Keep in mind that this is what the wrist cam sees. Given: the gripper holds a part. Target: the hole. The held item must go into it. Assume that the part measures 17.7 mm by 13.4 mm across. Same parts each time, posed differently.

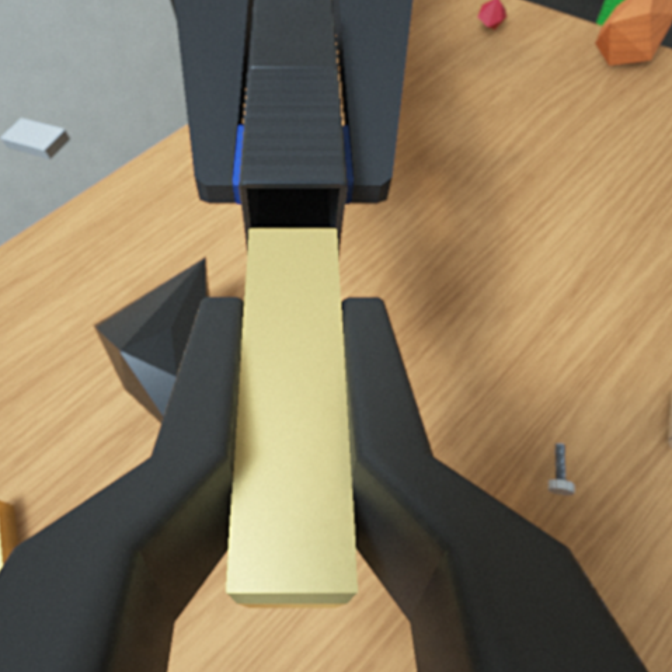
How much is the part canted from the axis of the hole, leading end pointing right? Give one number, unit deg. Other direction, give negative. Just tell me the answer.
0

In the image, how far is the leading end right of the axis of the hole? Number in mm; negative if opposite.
0.0

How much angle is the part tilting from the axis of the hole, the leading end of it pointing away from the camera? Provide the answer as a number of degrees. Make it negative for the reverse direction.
0

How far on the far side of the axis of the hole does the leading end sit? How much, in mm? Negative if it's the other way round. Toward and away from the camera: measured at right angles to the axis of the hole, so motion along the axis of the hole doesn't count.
0.0

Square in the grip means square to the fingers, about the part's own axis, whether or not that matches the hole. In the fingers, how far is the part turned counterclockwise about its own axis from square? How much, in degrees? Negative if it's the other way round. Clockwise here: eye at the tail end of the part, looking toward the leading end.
0

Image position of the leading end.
(293, 260)

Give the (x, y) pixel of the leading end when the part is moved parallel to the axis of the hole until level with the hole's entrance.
(293, 229)

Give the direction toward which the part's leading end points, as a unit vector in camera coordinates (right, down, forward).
[0.00, -0.85, 0.52]

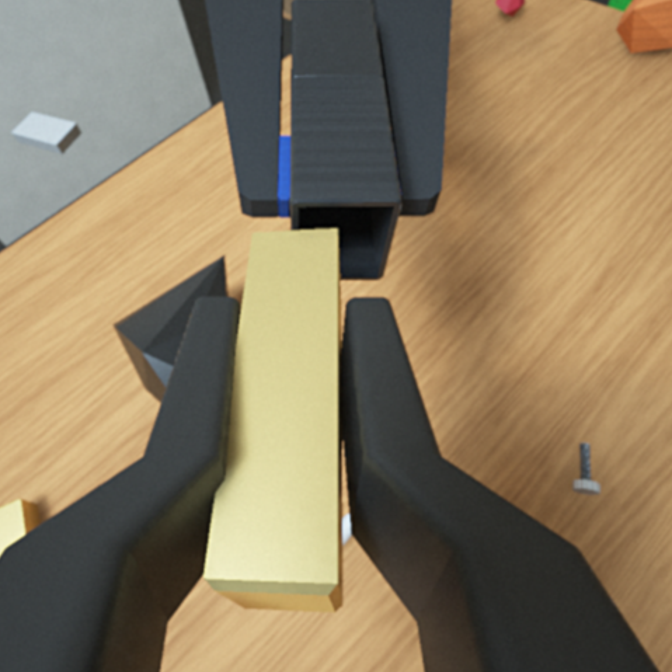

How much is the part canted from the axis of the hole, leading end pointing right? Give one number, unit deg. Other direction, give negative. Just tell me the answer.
2

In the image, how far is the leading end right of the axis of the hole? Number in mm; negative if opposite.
-7.2

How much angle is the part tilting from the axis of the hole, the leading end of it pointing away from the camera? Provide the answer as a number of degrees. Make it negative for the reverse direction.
6

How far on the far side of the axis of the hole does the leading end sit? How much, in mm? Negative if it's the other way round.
0.6

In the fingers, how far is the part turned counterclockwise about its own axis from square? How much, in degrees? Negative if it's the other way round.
6

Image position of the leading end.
(300, 264)

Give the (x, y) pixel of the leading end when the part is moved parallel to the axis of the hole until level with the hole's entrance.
(300, 249)

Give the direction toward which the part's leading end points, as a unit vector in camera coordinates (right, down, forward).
[0.05, -0.81, 0.58]

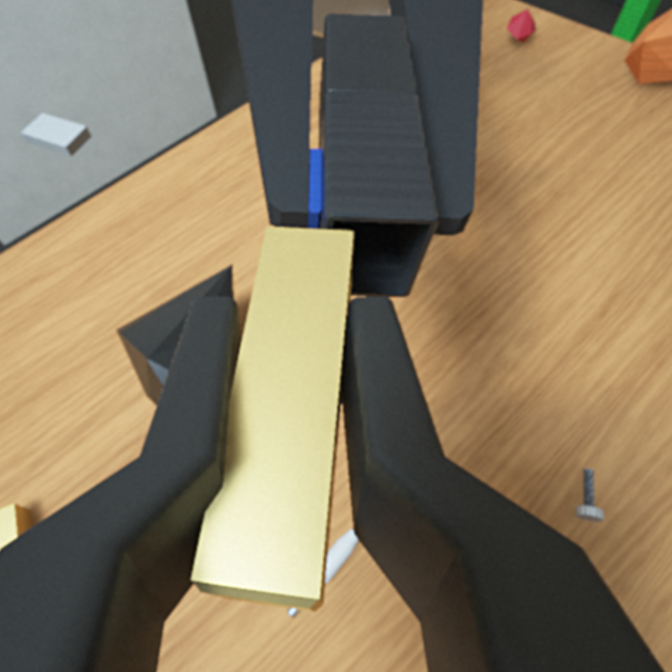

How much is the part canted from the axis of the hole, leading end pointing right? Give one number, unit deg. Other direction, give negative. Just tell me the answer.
6

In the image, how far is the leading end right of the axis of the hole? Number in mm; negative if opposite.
-10.1

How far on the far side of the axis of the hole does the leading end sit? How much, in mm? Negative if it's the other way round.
-1.8

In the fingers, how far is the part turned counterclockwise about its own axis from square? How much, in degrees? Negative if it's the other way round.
4

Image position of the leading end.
(312, 260)

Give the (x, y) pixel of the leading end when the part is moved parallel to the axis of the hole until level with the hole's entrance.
(312, 257)

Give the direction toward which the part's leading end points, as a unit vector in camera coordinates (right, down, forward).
[0.13, -0.85, 0.51]

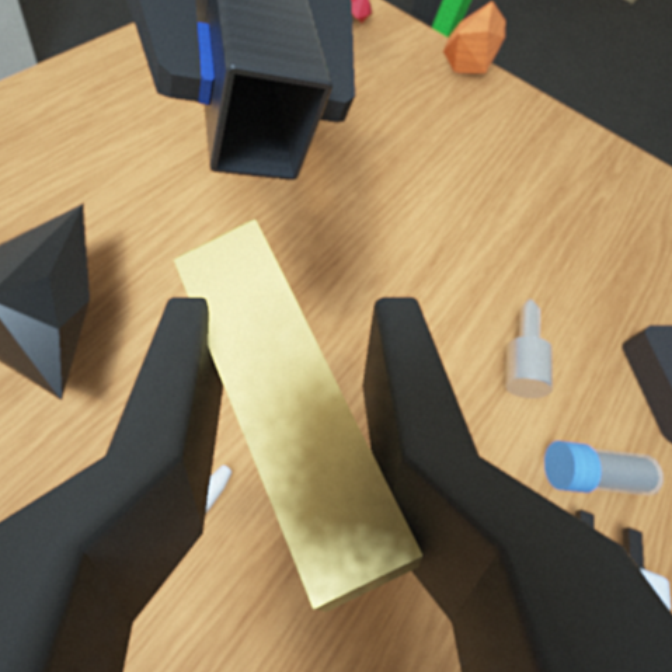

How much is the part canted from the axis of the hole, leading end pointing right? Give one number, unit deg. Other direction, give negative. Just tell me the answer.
-15

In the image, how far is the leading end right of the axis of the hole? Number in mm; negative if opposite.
-9.2

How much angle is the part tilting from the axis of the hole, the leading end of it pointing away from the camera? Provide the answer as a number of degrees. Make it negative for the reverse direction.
-5

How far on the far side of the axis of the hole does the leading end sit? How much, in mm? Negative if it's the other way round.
6.9

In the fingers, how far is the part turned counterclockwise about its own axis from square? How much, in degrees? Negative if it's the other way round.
11

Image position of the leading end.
(230, 261)

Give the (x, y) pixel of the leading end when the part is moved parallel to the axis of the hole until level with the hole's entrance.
(220, 167)

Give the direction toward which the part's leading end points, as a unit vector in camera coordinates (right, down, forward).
[-0.41, -0.83, 0.37]

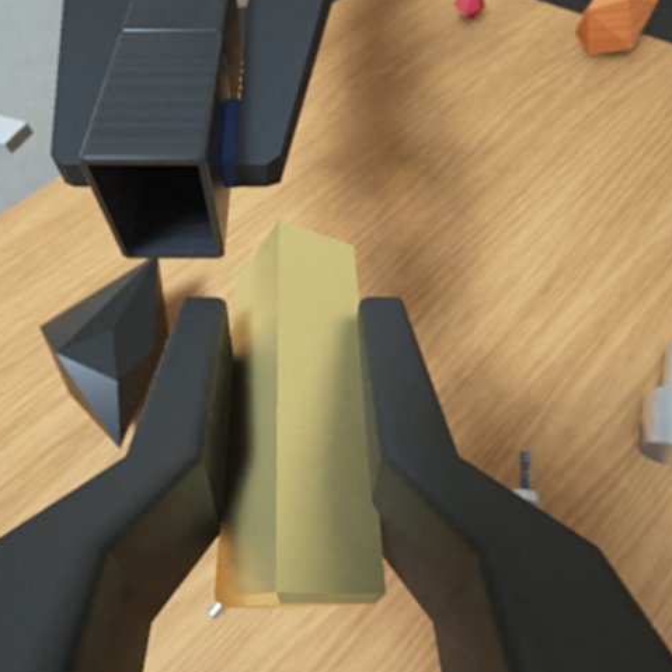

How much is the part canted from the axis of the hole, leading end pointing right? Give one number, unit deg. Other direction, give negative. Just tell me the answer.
0

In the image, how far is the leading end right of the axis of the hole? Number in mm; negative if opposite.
21.5

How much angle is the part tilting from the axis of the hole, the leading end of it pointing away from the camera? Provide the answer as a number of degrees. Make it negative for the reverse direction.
0

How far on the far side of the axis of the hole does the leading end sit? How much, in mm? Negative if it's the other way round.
6.7

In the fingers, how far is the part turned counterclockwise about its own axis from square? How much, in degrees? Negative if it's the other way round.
-28

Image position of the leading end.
(291, 260)

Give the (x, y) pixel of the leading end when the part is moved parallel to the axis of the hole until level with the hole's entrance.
(291, 257)

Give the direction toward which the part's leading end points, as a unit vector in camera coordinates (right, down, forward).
[-0.01, -0.86, 0.52]

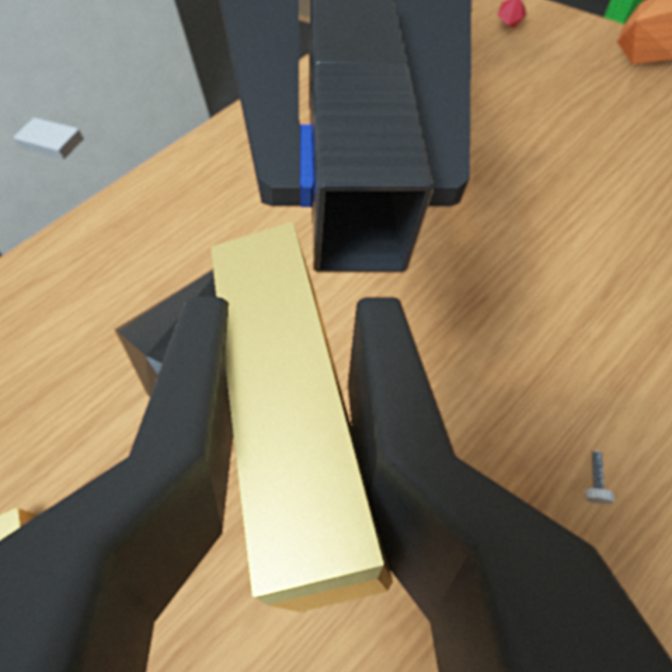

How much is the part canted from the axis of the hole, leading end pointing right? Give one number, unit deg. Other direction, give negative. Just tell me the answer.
-11

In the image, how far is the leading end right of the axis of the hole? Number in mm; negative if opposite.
-17.3

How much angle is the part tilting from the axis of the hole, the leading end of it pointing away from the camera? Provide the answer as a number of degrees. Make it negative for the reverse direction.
3

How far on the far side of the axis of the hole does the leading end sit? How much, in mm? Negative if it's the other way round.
3.6

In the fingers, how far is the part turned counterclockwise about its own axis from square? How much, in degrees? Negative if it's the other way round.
13

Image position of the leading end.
(266, 265)

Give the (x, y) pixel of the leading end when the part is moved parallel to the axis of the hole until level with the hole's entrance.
(266, 252)

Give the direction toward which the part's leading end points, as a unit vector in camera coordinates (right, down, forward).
[-0.18, -0.80, 0.57]

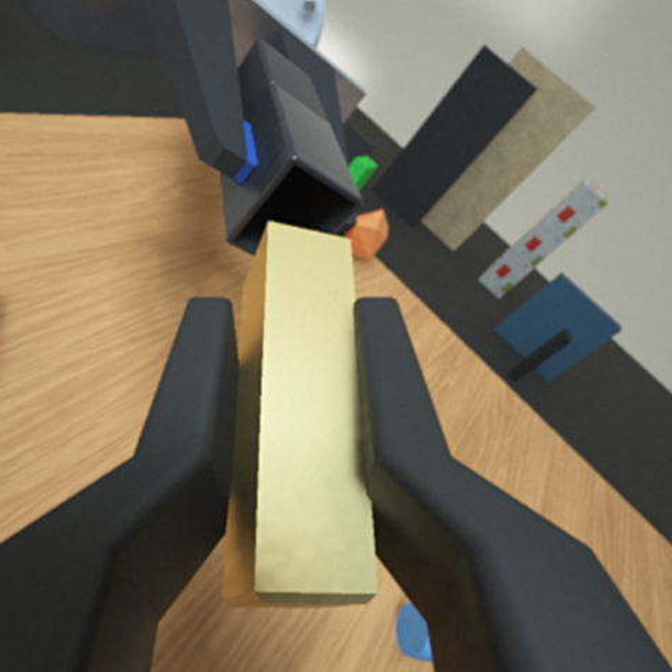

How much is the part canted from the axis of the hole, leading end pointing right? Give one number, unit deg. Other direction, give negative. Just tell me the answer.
10

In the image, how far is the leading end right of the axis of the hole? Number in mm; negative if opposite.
-1.7

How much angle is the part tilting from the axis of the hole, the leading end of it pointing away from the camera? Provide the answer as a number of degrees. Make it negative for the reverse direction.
-9

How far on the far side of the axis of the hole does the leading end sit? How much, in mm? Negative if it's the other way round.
-2.0

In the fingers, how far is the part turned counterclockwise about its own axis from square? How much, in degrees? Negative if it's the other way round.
-18

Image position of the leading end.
(293, 260)

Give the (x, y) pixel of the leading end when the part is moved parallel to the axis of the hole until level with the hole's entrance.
(283, 216)

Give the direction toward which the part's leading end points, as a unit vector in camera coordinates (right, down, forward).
[0.00, -0.85, 0.52]

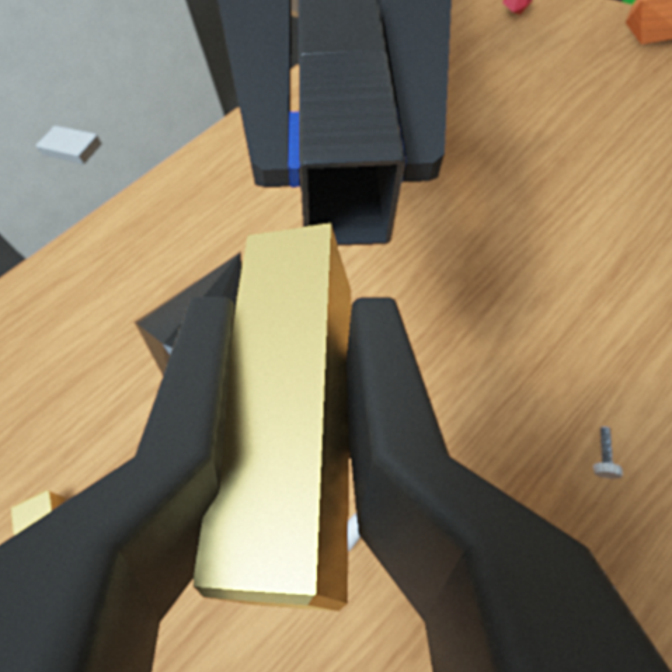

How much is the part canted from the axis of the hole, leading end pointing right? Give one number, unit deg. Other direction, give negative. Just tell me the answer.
4

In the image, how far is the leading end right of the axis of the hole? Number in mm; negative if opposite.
-8.5

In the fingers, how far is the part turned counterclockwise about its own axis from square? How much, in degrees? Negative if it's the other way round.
16

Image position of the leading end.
(303, 260)

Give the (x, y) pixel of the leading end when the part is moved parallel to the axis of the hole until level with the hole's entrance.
(302, 208)

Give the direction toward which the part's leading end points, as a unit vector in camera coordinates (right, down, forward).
[0.07, -0.85, 0.52]
